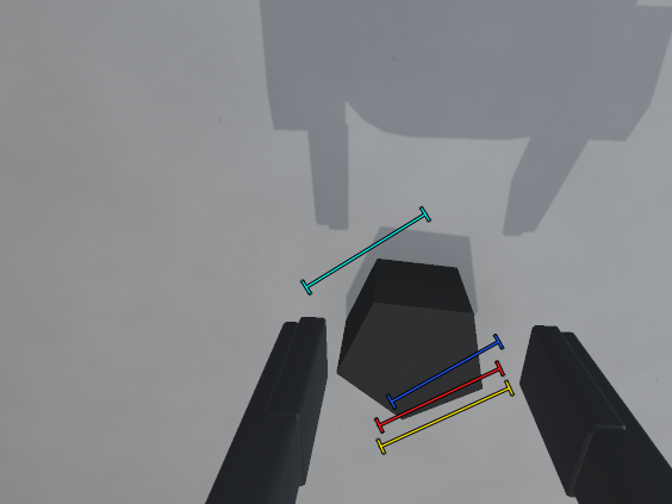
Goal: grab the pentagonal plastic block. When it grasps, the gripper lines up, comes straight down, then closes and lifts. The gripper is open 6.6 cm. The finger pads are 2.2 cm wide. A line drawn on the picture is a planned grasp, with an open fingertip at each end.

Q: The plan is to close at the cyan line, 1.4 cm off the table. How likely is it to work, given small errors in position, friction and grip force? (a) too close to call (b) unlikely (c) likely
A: b
